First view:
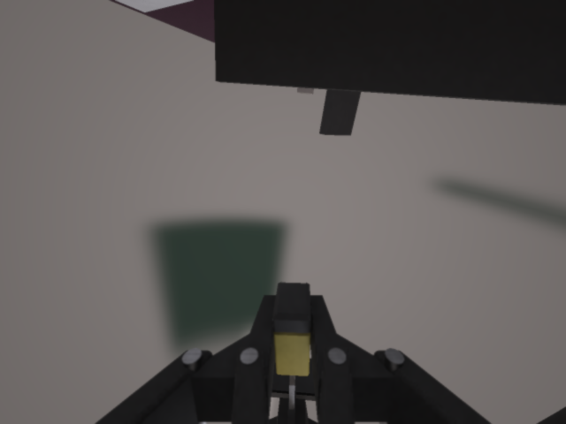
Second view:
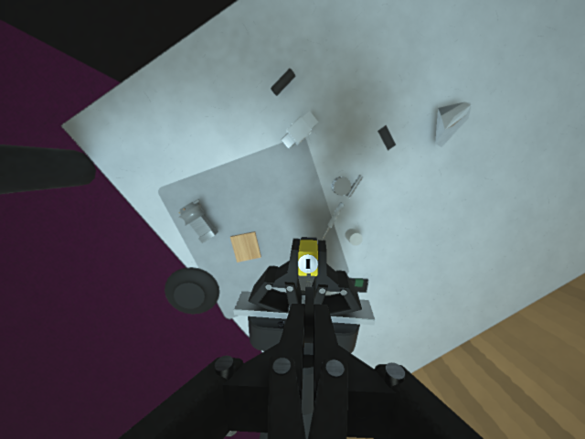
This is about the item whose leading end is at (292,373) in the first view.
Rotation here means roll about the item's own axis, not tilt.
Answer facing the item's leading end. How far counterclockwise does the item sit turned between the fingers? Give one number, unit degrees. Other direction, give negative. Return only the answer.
0
